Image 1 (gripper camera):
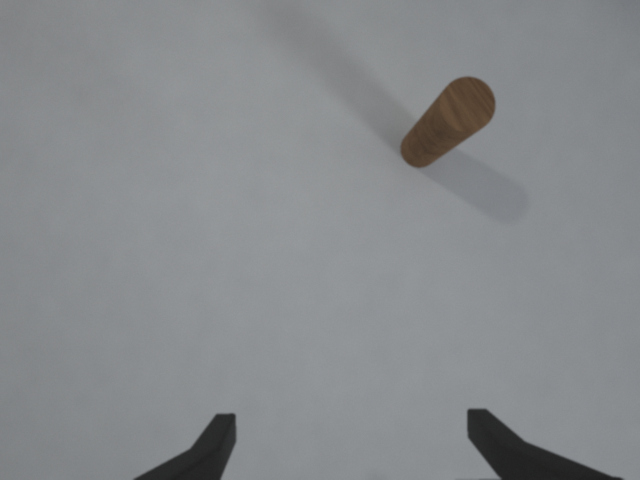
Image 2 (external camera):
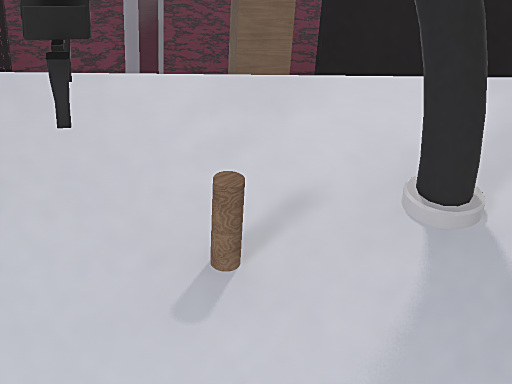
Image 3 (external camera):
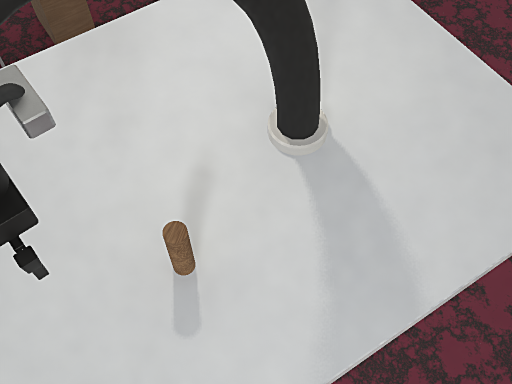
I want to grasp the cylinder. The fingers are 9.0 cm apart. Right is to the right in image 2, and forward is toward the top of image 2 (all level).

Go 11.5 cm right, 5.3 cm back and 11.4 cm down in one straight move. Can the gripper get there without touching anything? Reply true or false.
true
